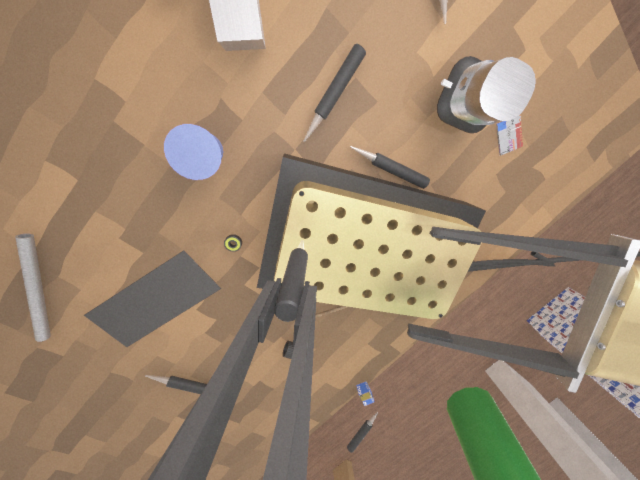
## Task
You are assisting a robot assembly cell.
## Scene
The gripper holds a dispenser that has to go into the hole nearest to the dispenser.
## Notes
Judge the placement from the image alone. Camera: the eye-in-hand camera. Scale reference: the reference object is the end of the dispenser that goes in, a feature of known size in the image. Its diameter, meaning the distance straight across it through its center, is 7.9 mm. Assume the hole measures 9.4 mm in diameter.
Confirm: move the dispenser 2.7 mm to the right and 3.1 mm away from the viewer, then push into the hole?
No. That move goes the wrong way. Tilt the dispenser's back end 6° to the right, pivoting on its tip. Move the dispenser 2.7 mm to the right and 3.1 mm toward the viewer. Then push it straight in.
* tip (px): (302, 241)
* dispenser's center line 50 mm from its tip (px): (295, 273)
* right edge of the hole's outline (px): (311, 232)
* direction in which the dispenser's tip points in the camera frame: [-0.02, -0.36, 0.93]
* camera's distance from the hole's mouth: 21.1 cm
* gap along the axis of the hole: 7.5 mm
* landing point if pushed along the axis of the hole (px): (302, 237)
